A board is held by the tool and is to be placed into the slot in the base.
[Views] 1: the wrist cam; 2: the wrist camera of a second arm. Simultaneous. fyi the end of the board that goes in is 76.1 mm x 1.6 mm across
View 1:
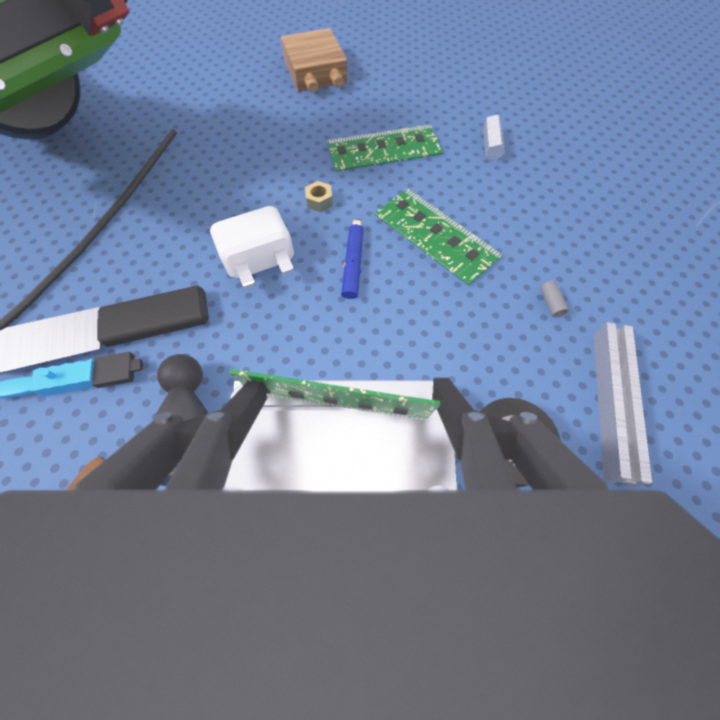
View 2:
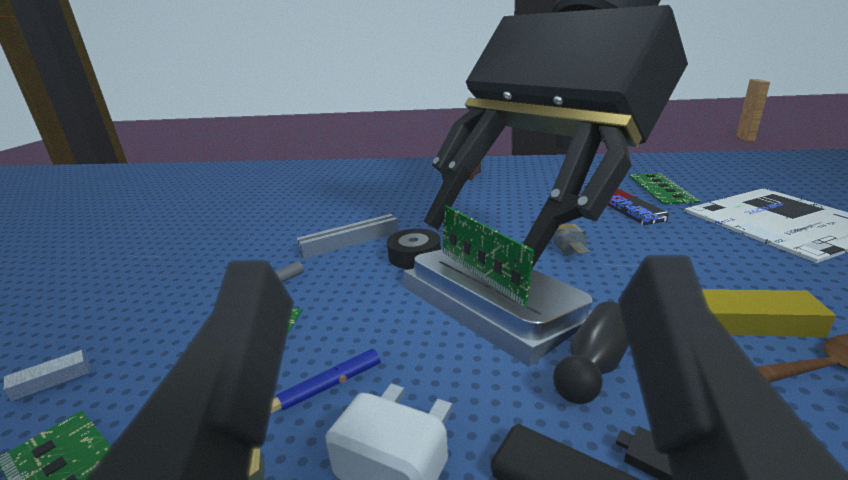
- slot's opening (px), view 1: [329, 407]

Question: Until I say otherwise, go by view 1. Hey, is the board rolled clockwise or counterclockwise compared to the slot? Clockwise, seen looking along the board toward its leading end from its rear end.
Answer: clockwise
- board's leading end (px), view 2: [479, 276]

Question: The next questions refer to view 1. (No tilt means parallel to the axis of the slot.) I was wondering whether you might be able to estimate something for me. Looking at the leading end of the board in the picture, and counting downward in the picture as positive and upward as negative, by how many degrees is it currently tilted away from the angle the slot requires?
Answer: +4°

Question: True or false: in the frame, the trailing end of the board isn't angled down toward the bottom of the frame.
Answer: True
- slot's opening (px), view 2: [484, 284]
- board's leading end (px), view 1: [338, 405]
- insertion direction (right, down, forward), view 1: [0.00, 0.26, 0.97]

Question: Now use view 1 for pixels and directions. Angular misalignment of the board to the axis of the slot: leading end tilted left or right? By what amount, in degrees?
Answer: 0°

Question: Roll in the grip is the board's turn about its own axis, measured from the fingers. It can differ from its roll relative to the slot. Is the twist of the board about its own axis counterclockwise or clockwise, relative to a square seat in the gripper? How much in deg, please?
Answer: clockwise, 9°
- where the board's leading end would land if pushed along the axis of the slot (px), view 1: [338, 406]
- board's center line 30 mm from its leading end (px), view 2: [483, 226]
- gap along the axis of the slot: 3.6 mm
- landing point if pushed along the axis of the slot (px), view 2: [478, 282]
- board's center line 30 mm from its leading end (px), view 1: [333, 387]
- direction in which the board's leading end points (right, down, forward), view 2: [-0.02, 0.93, 0.38]

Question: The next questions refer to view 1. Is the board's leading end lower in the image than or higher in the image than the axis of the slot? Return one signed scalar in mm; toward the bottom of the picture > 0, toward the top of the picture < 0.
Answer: -0.6

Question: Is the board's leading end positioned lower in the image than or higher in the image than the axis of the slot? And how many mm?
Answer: higher, 0.6 mm
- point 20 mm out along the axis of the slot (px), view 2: [489, 251]
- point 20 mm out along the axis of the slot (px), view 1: [325, 400]

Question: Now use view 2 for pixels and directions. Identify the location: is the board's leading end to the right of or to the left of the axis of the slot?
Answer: left

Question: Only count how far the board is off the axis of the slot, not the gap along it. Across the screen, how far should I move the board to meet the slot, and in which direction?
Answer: 3.3 mm to the right

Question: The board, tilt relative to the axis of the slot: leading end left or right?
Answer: right

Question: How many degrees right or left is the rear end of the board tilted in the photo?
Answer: 3° left.
